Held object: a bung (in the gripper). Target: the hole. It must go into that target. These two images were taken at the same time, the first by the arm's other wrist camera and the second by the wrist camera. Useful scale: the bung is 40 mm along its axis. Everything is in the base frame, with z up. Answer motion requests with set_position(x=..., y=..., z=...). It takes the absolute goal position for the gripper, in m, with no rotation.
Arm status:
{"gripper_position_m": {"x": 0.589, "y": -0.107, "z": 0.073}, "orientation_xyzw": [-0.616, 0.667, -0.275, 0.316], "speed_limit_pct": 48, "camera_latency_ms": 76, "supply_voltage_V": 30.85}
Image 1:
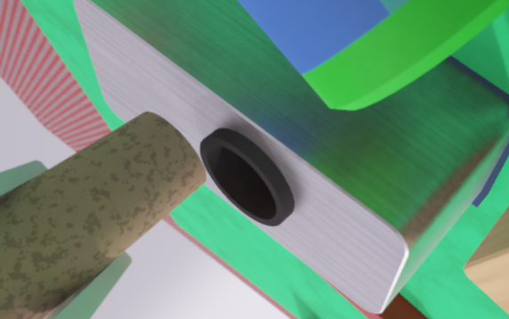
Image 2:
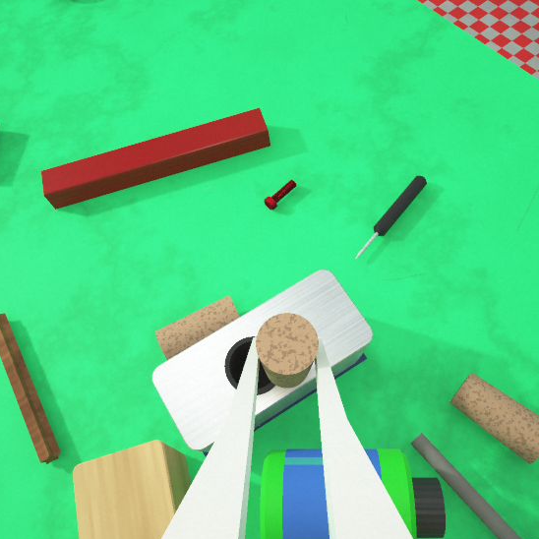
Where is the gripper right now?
{"x": 0.589, "y": -0.107, "z": 0.073}
